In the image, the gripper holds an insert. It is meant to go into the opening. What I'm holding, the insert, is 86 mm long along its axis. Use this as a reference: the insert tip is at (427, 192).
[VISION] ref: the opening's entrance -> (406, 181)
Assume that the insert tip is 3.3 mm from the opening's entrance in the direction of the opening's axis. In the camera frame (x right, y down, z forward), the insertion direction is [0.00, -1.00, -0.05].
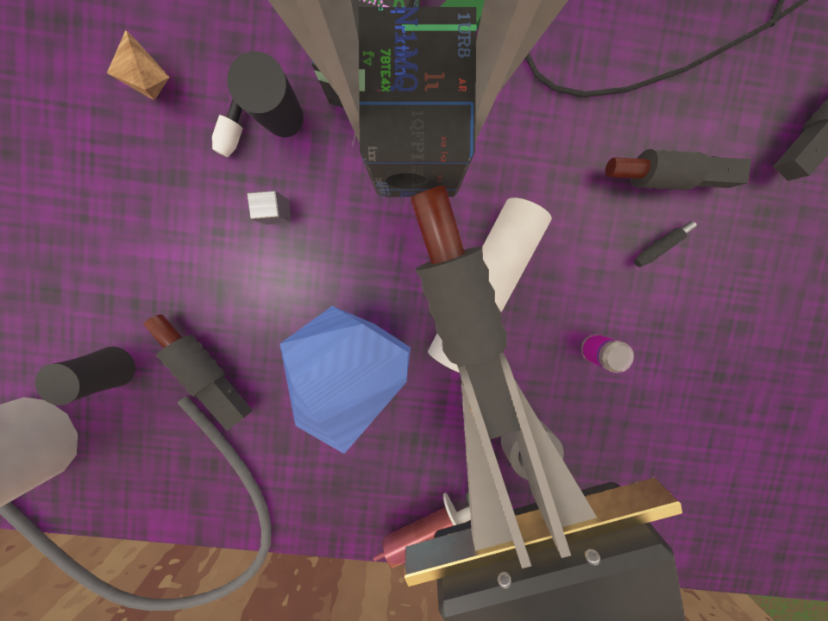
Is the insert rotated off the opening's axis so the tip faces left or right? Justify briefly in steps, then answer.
Tip at (427, 192)
50 mm back along its center line: (472, 336)
If it were straight, that would be at (427, 351)
The difference has a component of 48.3 px right
At about 3.0 px/mm, that's 48.3 / 3.0 = 16.1 mm
Its tail end leans asin(16.1 / 50) = 19° that way, so its tip points left
=> Left
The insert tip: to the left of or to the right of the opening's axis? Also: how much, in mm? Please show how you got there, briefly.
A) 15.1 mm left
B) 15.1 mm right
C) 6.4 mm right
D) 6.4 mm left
Tip at (427, 192), opening at (406, 181)
Gap along the axis ≈ 3.3 mm
Pushed straight in, it lands at (427, 181)
Its miss has a component of 20.5 px right
Scale that way ≈ 3.22 px/mm
Offset = 20.5 / 3.22 = 6.4 mm
=> C
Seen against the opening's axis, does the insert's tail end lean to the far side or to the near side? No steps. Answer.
Far side
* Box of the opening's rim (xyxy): [385, 173, 427, 188]
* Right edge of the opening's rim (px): (427, 181)
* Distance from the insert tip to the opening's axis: 6.4 mm
